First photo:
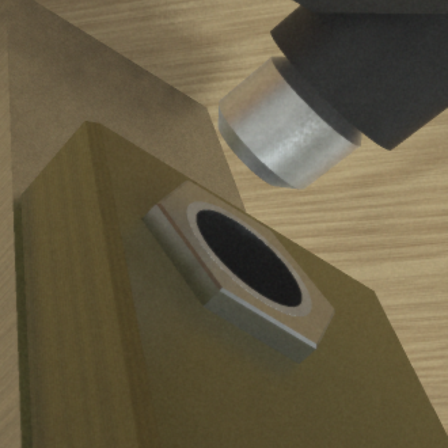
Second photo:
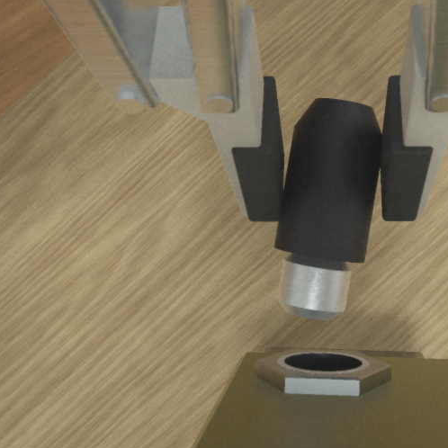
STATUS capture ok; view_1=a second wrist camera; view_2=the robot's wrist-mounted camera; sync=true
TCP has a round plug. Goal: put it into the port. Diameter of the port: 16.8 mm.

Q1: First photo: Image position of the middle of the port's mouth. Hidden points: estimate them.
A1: (248, 256)
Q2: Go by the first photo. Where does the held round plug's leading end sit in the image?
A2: (247, 154)
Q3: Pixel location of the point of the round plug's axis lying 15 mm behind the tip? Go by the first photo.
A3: (336, 83)
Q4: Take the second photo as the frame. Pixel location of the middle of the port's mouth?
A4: (323, 361)
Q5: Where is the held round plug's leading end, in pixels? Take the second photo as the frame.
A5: (309, 314)
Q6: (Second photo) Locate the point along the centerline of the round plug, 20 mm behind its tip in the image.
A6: (323, 228)
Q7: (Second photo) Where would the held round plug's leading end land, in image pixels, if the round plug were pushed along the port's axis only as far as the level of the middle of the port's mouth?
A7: (308, 349)
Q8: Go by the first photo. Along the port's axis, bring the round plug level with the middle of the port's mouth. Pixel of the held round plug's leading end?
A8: (209, 193)
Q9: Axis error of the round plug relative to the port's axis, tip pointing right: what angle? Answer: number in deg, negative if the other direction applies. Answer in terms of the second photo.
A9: -8
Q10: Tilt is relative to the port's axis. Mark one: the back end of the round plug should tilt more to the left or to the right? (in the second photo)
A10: left
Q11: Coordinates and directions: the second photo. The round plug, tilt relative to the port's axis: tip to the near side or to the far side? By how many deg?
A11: 0°
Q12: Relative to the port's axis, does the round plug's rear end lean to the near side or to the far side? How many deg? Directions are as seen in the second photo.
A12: 0°
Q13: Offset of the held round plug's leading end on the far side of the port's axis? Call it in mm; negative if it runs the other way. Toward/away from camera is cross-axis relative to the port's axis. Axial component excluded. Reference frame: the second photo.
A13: 12.1
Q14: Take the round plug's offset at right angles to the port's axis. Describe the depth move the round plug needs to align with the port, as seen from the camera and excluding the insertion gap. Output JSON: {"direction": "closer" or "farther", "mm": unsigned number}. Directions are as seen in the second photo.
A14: {"direction": "closer", "mm": 12.1}
